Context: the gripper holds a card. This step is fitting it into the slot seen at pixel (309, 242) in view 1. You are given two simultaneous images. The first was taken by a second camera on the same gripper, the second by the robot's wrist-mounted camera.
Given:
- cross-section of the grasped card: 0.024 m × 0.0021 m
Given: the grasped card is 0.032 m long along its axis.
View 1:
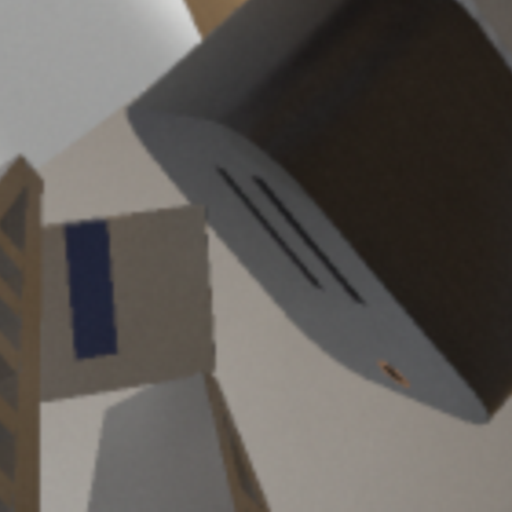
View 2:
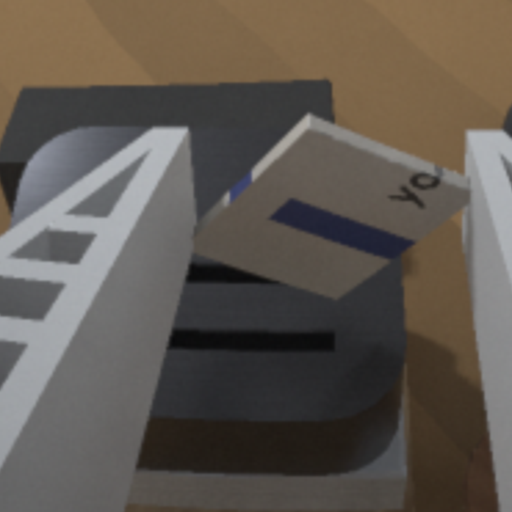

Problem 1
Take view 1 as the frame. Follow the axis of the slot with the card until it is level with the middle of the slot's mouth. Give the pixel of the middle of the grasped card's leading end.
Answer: (278, 221)

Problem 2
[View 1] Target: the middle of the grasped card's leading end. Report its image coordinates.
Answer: (208, 288)

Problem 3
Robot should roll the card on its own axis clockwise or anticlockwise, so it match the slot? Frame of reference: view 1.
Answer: anticlockwise

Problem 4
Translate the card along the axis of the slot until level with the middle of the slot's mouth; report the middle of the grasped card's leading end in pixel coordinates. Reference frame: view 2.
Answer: (270, 309)

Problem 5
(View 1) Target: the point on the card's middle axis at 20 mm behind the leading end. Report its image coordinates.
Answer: (63, 312)

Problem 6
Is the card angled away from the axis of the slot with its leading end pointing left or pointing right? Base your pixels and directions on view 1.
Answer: Right

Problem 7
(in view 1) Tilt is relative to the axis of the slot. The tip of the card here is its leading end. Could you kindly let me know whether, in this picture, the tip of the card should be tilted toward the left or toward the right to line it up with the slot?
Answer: The tip should be tilted toward the left.

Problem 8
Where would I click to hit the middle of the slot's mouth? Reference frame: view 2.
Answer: (248, 340)

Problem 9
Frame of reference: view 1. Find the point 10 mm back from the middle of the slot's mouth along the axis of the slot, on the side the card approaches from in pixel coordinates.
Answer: (257, 294)

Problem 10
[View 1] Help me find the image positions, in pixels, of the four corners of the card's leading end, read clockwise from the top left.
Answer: (200, 202), (206, 205), (217, 371), (211, 366)

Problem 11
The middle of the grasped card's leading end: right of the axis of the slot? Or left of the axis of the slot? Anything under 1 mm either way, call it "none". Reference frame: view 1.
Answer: Left

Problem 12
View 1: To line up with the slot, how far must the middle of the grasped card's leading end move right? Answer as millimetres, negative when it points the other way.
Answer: +5.1

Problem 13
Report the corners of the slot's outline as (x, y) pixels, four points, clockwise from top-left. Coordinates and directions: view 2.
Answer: (165, 328), (334, 331), (334, 349), (163, 347)

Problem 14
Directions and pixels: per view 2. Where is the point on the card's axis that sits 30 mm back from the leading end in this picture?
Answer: (388, 165)

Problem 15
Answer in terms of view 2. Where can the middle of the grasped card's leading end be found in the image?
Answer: (261, 270)

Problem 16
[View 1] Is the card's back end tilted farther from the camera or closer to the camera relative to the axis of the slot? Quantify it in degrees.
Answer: Closer, 15 degrees

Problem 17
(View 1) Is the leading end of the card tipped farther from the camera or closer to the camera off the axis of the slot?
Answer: Farther

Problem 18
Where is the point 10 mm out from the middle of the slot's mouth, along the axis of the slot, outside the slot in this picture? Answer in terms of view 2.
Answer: (240, 313)
